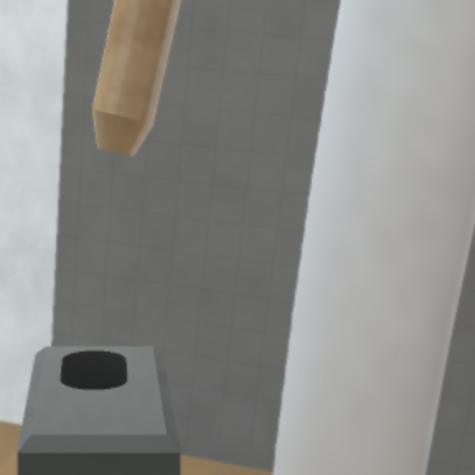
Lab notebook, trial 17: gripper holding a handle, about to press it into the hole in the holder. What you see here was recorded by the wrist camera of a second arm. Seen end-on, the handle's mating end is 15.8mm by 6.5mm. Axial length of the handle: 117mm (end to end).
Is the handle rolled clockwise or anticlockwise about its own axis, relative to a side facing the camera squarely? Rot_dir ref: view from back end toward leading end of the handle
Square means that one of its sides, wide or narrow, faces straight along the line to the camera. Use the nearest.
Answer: clockwise

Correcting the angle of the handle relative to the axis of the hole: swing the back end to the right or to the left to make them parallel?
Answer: left

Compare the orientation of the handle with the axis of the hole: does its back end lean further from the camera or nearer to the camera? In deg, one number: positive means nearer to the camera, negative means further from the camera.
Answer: -6

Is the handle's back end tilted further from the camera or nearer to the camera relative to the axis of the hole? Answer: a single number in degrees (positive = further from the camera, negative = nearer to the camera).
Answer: 6

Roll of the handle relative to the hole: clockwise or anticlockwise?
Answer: clockwise

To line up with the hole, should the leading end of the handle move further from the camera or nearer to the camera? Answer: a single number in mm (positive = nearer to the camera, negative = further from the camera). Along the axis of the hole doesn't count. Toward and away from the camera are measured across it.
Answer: -5.8

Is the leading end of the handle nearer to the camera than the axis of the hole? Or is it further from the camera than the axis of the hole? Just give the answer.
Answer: nearer

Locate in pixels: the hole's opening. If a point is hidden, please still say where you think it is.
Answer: [94, 369]

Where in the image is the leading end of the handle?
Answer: [116, 152]

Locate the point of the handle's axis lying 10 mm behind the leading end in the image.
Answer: [134, 65]

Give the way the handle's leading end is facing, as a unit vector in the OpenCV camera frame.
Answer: [-0.22, 0.93, 0.30]

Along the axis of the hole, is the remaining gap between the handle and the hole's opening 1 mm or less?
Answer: no

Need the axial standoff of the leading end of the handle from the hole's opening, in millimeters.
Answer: 28.9 mm

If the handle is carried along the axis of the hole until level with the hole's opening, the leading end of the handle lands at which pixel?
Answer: [114, 382]

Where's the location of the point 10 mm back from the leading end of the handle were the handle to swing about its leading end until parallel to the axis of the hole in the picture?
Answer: [116, 63]
